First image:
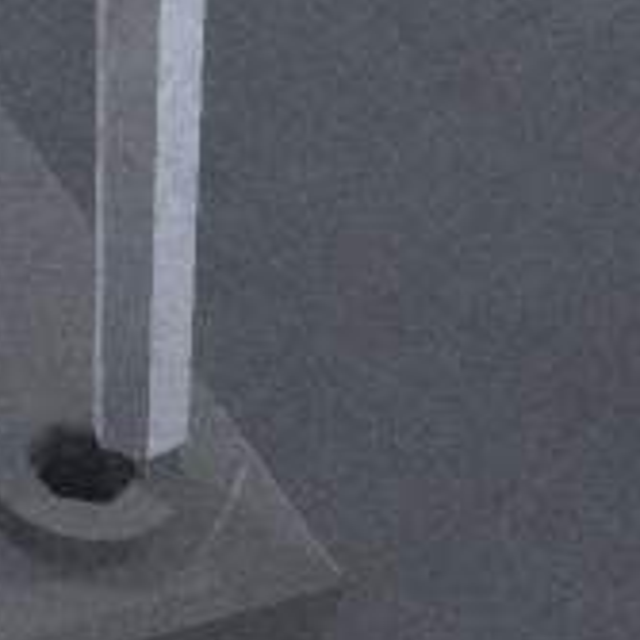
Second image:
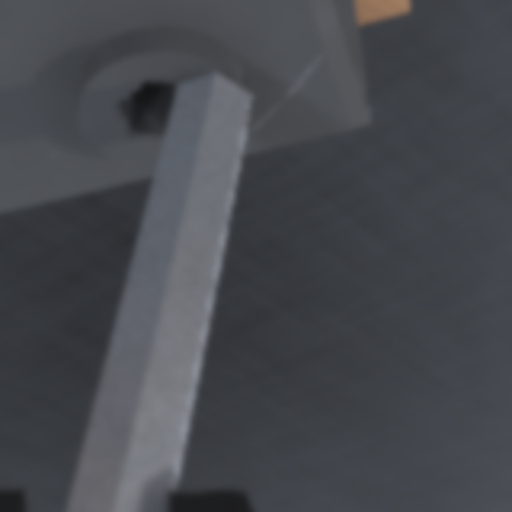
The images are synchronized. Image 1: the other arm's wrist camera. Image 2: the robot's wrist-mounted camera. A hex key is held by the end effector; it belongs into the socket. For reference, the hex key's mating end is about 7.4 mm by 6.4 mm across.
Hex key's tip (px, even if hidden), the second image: [213, 103]
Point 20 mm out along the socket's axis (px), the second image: [164, 292]
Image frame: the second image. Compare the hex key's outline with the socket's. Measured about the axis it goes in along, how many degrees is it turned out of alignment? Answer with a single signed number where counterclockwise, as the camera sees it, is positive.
-22 degrees
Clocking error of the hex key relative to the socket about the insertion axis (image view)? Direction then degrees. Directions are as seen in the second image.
CW 22 deg
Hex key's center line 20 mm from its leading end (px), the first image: [146, 202]
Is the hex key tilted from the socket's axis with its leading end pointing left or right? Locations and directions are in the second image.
Right
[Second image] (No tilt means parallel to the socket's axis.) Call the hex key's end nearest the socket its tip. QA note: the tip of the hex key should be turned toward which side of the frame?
Left
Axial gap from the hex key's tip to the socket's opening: 1 mm
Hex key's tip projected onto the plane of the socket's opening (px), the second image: [213, 95]
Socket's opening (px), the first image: [82, 462]
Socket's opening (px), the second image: [162, 113]
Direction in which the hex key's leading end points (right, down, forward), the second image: [0.20, -0.72, 0.66]
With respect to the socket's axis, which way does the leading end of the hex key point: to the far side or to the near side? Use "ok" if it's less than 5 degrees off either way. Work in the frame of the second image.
Far side
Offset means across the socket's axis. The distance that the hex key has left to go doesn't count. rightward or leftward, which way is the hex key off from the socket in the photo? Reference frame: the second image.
rightward
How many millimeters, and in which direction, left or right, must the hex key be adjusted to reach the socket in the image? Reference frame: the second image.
5 mm, left
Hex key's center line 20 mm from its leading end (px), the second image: [179, 253]
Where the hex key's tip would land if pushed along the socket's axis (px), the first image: [137, 443]
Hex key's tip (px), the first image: [140, 434]
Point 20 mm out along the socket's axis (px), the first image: [143, 260]
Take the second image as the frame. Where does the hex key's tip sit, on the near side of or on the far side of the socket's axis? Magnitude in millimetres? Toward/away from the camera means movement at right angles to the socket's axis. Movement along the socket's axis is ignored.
2 mm to the near side
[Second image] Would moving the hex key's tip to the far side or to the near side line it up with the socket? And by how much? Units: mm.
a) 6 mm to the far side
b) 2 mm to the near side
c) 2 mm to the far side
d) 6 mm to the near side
c
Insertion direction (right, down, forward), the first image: [-0.13, 0.66, 0.74]
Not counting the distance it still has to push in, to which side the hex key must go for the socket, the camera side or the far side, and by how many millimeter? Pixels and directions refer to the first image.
To the camera side, 4 mm.
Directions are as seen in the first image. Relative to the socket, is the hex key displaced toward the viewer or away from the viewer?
Away from the viewer
